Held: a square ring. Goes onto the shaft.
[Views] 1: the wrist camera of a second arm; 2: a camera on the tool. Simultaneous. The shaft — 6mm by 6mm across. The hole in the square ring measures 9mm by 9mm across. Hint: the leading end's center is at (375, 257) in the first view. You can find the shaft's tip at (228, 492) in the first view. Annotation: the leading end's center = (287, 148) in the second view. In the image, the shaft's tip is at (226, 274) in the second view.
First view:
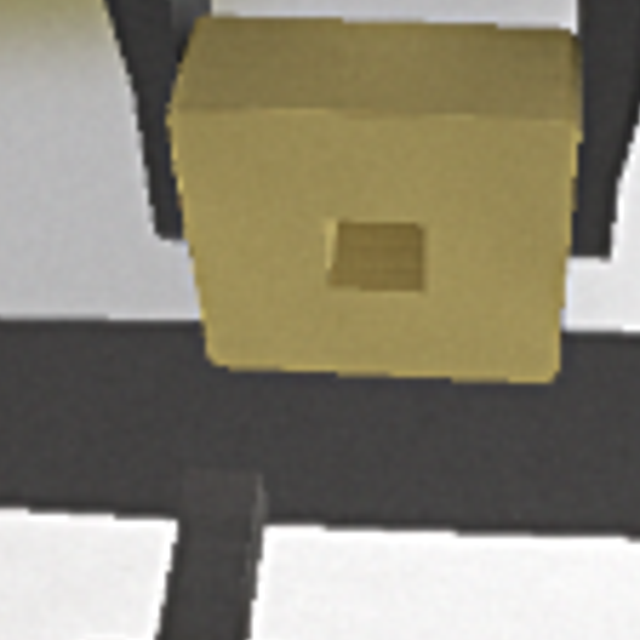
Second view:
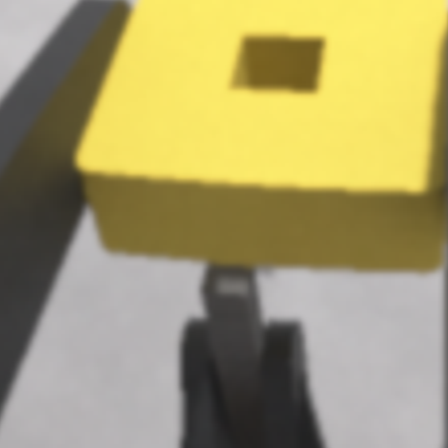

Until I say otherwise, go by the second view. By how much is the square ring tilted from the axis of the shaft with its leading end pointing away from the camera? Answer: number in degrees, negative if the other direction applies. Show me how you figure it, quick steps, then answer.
If it were straight, the square ring would be seen about 46° from end-on
It's seen about 46° from end-on
Its rear end leans 46 - 46 = 0°
Answer: 0
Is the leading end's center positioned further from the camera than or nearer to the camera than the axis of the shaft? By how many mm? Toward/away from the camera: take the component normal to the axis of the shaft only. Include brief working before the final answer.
The second view: leading end at (287, 148), shaft at (226, 274)
The first view: leading end at (375, 257), shaft at (228, 492)
Let g be the gap along the axis, d the offset away from the second view's camera, and s the offset to the right in the second view
s ≈ 9.1 mm
In the second view it looks 12.7 mm out along the axis: 0.63 g + 0.77 d - 0.04 s = 12.7
In the first view it looks 23.0 mm out along the axis: 0.84 g - 0.54 d - 0.02 s = 23.0
Solving: g = 25.2 mm, d = -3.7 mm
Answer: nearer, 3.7 mm
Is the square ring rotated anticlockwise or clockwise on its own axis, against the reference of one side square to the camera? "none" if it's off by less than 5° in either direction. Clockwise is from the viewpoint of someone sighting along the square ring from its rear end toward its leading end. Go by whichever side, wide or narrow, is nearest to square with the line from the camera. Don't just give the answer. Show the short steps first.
Across its leading end, its midline runs from (134, 138) to (445, 153)
Square to the camera, that would run from (130, 158) to (443, 133)
So it's rolled about 11° clockwise
Answer: clockwise
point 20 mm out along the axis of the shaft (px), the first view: (262, 306)
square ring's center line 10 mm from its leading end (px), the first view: (385, 179)
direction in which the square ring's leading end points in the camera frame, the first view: [-0.06, 0.75, -0.66]
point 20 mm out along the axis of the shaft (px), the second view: (207, 166)
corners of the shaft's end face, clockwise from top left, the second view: (207, 254), (253, 258), (246, 294), (199, 290)
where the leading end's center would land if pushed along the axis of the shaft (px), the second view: (302, 288)
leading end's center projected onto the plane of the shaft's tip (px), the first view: (347, 489)
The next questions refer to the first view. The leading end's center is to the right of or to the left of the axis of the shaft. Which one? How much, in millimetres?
right, 9.4 mm
